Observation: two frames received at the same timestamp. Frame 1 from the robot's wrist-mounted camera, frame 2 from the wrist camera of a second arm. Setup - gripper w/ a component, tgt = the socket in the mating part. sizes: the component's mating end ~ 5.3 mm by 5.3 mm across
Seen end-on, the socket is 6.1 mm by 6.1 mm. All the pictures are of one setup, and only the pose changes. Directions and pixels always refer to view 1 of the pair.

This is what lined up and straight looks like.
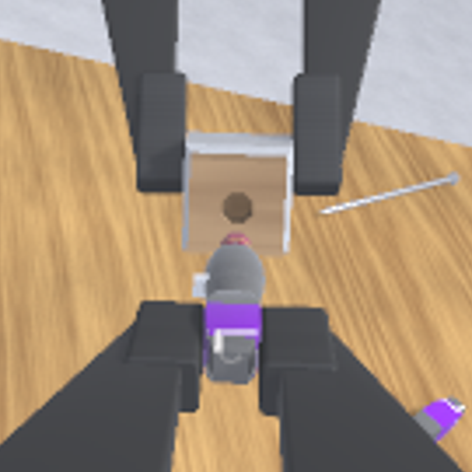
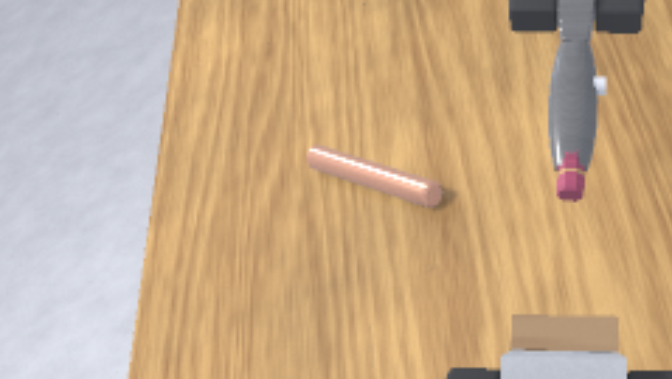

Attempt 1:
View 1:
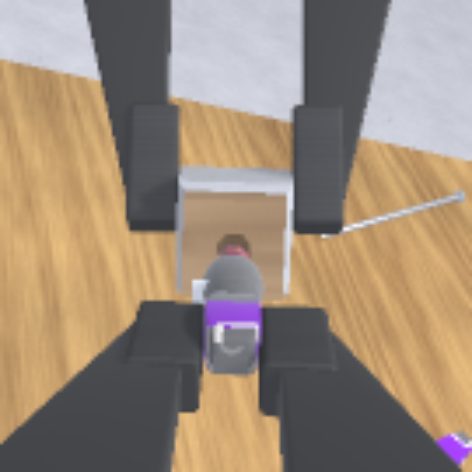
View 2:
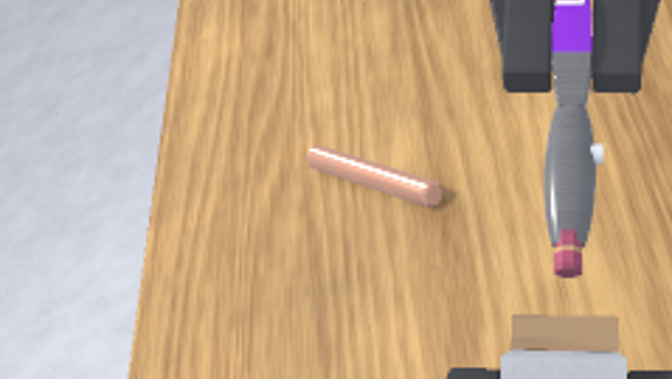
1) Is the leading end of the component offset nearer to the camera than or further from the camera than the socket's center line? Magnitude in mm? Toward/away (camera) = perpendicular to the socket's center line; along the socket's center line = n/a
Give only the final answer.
1.5 mm nearer
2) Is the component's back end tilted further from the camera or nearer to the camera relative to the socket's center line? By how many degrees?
4° nearer
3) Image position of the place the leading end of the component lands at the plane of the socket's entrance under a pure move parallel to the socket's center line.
(233, 242)
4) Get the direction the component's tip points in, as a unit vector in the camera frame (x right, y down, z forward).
[0.02, -0.26, 0.97]

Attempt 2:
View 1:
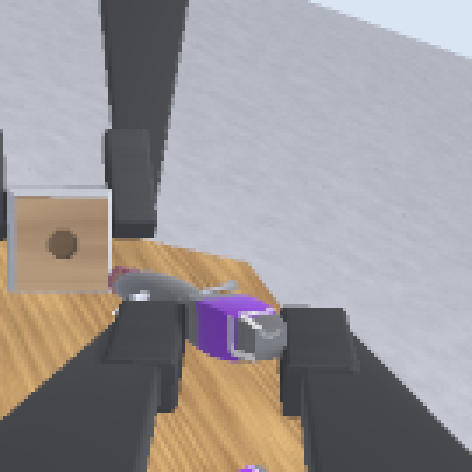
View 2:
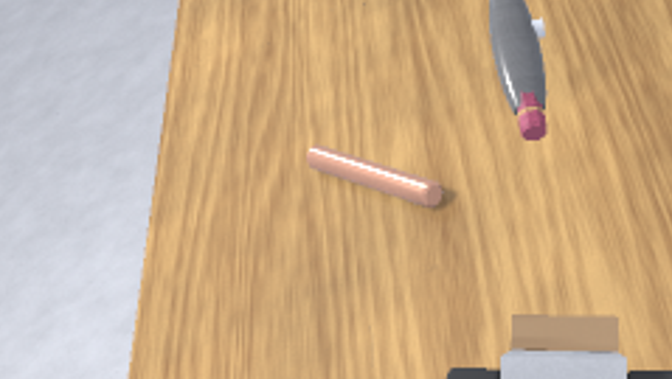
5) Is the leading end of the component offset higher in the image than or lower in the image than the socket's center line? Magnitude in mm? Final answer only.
2.0 mm lower
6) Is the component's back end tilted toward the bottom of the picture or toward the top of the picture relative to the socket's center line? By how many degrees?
1° down
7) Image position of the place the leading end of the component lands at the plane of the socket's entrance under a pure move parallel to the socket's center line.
(99, 253)
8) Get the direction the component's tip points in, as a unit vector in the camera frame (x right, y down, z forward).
[-0.39, -0.17, 0.91]
